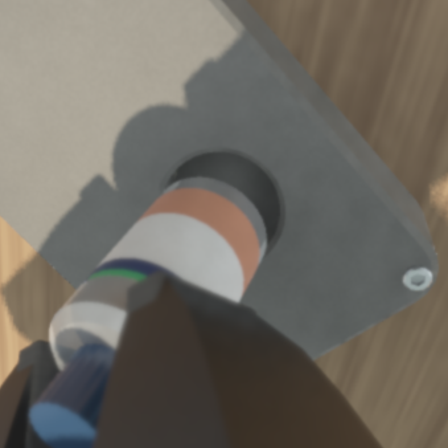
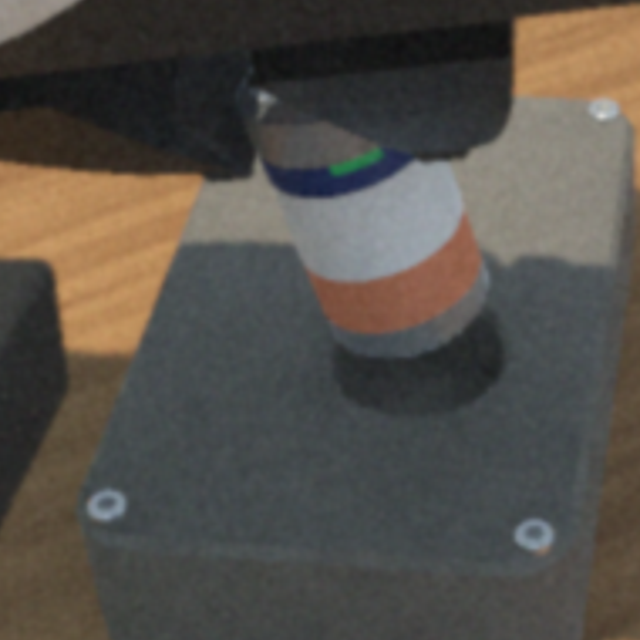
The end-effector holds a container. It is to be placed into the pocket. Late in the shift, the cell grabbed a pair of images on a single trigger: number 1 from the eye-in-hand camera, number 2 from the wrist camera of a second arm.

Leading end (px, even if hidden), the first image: (211, 226)
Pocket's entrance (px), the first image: (218, 213)
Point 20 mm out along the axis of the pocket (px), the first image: (198, 254)
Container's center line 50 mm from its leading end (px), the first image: (83, 408)
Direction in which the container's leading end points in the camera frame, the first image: [0.45, -0.60, 0.66]
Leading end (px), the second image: (414, 312)
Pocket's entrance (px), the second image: (417, 351)
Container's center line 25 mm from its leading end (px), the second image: (359, 171)
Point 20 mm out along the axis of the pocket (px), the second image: (408, 242)
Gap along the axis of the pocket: 7.3 mm
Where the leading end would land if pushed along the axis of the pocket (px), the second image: (417, 351)
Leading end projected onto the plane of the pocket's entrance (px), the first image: (218, 213)
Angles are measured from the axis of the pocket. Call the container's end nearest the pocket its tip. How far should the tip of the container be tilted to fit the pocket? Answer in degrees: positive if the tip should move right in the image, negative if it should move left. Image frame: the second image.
-13°
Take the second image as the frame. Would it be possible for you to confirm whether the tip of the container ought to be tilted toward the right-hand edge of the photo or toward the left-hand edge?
It ought to be tilted toward the left-hand edge.
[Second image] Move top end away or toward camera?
toward
